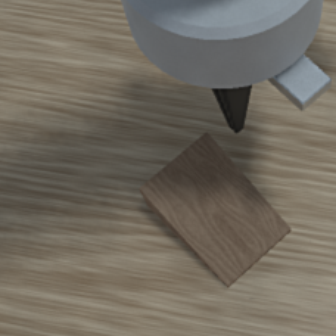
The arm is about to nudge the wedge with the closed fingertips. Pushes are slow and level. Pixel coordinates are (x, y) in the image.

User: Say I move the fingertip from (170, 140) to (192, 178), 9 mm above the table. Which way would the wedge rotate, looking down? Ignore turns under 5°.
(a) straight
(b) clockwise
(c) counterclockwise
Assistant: a
